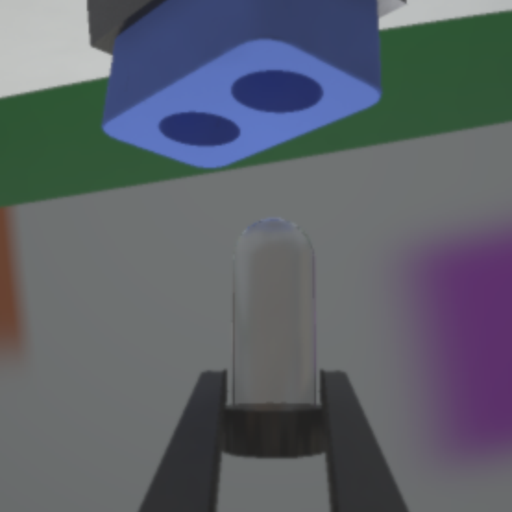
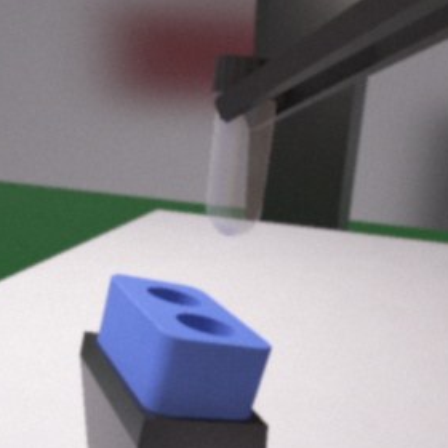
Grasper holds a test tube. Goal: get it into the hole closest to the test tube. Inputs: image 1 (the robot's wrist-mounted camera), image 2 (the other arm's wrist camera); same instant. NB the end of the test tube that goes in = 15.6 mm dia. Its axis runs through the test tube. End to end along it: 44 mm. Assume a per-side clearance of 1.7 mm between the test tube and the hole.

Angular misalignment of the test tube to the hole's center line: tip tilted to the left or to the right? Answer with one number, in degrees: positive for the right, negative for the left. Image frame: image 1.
-2
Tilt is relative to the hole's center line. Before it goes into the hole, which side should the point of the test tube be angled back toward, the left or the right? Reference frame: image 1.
It should be angled back toward the right.
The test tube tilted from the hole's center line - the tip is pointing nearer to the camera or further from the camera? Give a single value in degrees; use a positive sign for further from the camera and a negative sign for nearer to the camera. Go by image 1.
-8
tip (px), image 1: (274, 219)
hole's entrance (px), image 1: (277, 92)
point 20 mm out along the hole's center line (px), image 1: (273, 183)
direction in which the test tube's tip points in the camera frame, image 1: [0.00, -0.96, 0.27]
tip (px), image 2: (229, 235)
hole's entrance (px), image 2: (205, 324)
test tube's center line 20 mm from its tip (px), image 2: (239, 161)
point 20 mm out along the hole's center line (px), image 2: (223, 260)
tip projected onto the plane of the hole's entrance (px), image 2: (205, 324)
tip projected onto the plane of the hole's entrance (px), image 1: (278, 93)
